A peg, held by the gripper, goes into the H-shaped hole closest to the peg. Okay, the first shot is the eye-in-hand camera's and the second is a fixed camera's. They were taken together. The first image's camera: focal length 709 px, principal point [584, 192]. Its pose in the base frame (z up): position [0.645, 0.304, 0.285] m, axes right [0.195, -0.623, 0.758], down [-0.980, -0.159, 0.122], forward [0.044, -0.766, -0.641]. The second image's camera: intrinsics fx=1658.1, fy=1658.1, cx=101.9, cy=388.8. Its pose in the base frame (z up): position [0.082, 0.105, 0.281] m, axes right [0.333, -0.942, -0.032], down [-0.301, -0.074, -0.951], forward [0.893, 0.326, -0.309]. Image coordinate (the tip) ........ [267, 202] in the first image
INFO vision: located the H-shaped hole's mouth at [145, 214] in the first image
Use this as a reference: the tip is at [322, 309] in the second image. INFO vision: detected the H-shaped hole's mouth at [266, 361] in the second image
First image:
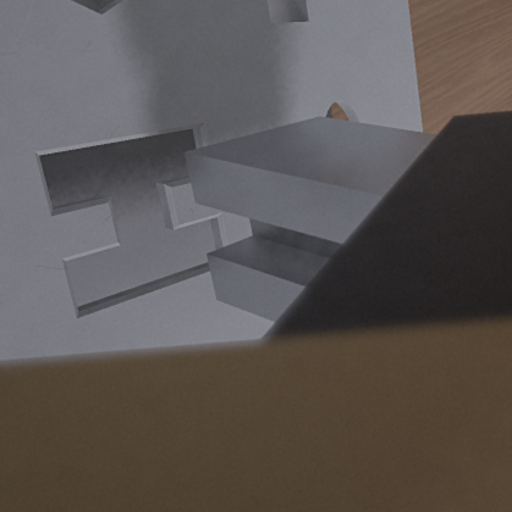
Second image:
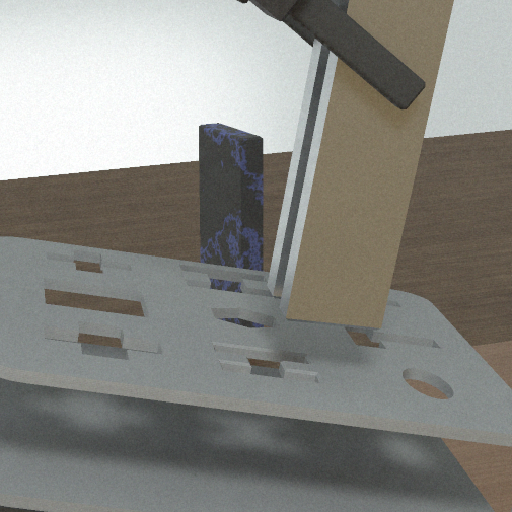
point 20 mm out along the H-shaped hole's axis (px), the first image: [197, 223]
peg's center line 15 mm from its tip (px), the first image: [310, 214]
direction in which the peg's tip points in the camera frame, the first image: [-0.86, -0.16, 0.48]
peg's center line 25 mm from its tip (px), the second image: [336, 241]
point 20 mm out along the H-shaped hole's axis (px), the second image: [277, 307]
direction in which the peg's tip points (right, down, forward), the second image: [-0.14, 0.92, 0.37]
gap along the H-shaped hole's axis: 0.0214 m
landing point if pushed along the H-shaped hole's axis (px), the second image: [310, 367]
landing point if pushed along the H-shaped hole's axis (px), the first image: [211, 195]
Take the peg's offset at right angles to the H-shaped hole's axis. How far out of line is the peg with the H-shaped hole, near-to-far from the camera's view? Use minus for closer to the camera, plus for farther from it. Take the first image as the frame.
+14.5 mm
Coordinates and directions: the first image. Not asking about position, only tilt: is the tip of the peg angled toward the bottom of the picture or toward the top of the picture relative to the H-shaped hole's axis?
up
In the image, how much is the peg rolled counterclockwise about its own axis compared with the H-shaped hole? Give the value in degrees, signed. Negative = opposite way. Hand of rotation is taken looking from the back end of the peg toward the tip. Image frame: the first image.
4
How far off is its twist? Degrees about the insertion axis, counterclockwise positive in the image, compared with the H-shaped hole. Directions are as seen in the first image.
+4
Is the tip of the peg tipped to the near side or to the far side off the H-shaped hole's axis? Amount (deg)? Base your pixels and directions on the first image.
1° to the near side
